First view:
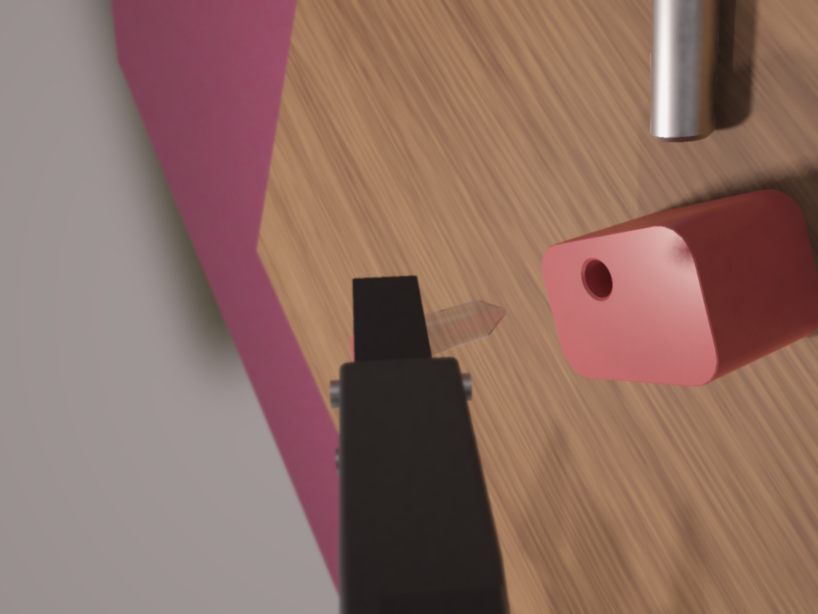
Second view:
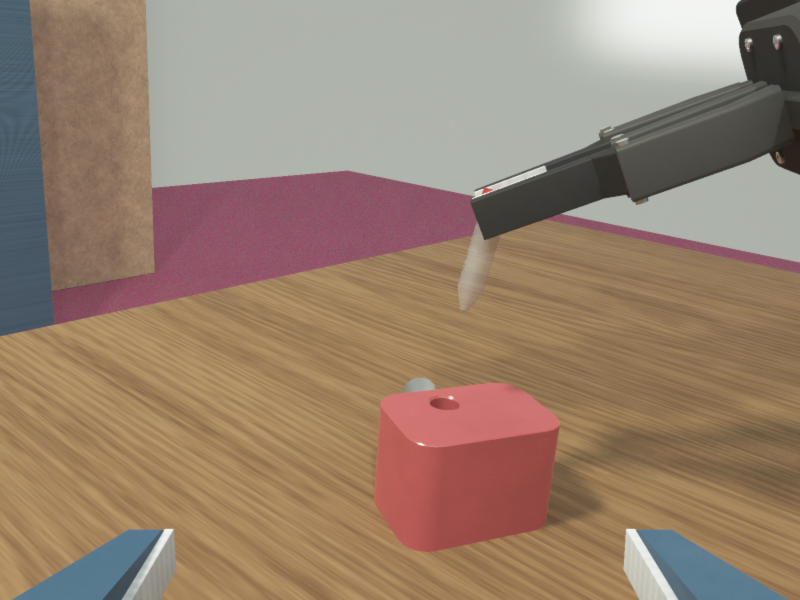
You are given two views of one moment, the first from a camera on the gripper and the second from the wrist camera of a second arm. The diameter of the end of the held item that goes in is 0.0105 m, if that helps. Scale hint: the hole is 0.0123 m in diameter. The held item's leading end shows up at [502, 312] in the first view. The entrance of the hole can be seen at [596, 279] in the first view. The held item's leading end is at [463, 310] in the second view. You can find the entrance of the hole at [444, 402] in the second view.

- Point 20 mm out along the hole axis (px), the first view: [546, 297]
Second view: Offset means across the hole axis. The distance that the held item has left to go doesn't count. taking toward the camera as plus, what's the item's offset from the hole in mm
-3 mm
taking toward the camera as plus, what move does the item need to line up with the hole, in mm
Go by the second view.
+3 mm
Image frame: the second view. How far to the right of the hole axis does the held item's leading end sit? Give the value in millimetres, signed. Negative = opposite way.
+4
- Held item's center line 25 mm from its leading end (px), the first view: [439, 331]
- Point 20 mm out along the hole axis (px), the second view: [449, 357]
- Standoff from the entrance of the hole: 39 mm
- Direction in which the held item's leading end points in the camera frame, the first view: [0.73, -0.20, 0.65]
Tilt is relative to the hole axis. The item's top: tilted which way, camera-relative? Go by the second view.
Away from the camera.
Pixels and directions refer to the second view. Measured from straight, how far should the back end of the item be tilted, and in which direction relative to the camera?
11°, toward the camera
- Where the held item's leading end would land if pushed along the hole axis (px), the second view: [454, 400]
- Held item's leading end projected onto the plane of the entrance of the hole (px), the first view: [606, 275]
